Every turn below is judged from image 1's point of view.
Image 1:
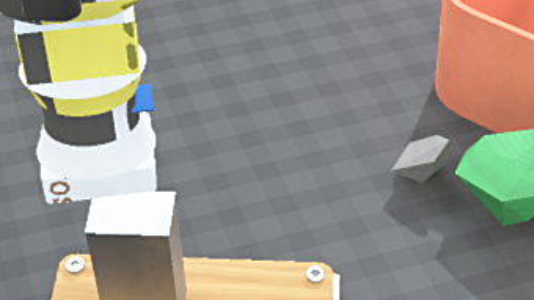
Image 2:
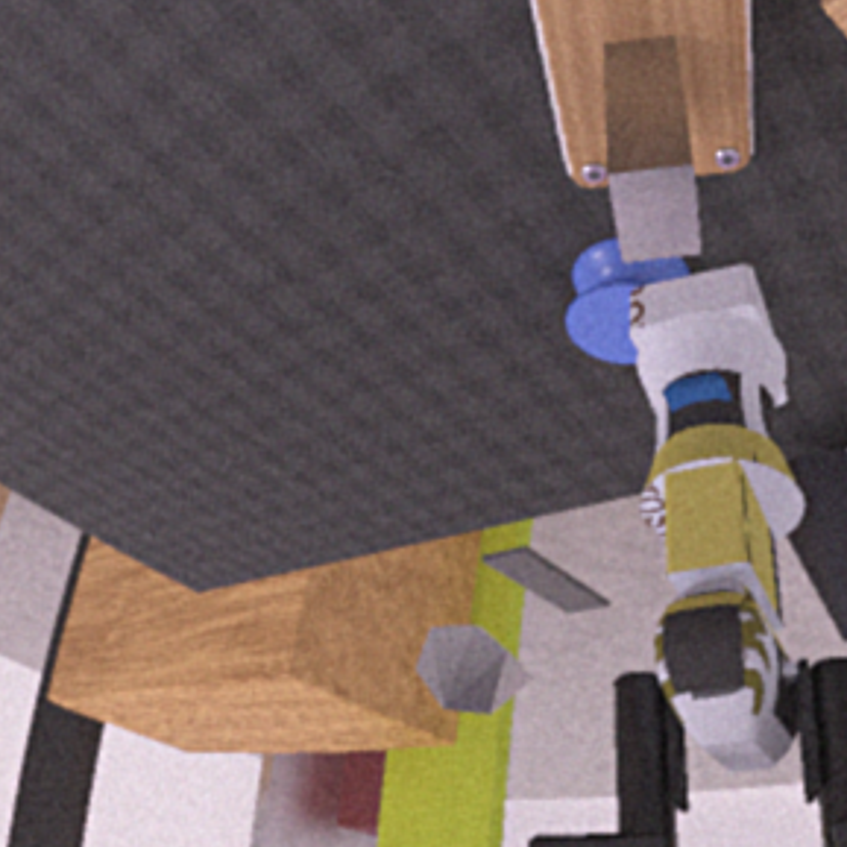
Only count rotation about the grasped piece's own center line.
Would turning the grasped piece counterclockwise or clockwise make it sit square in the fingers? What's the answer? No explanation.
Clockwise
